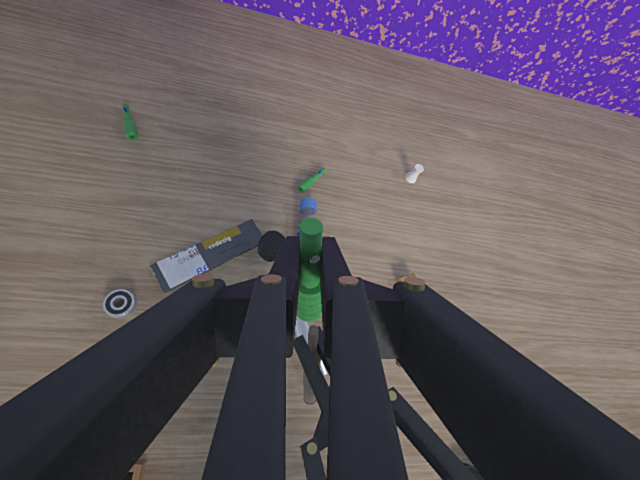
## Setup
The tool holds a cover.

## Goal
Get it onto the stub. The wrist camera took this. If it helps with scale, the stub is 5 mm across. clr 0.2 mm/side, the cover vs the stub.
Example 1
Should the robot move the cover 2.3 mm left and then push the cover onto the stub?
Not yet. That move goes the wrong way. Tilt the cover's rear end 3 deg toward the camera, pivoting on its leading end. Move the cover 2.3 mm right. Then guide it straight on.
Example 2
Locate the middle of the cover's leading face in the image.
[309, 308]
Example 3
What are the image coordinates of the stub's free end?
[313, 329]
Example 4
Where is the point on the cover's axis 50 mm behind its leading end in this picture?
[311, 230]
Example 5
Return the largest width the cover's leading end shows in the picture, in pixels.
29 px
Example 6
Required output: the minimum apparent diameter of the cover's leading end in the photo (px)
26 px
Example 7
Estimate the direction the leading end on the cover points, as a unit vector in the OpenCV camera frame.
[-0.04, 0.66, 0.75]
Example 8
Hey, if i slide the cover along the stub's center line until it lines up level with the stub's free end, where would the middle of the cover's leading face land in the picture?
[308, 329]
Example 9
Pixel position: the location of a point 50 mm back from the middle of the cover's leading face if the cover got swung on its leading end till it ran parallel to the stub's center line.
[310, 236]
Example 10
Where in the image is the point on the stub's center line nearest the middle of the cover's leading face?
[314, 309]
